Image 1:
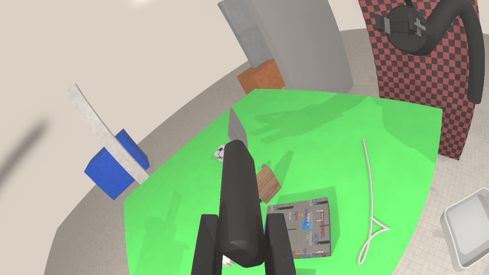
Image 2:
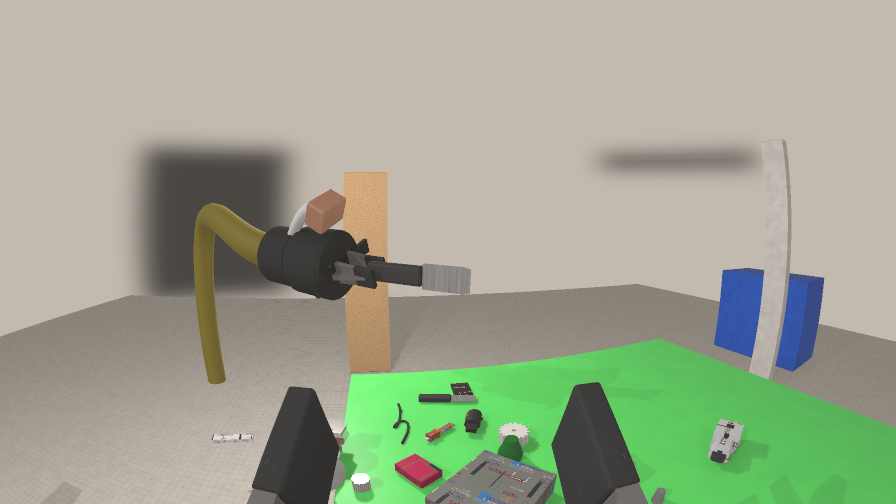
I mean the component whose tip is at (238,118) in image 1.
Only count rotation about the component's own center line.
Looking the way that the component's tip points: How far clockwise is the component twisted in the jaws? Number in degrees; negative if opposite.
-27
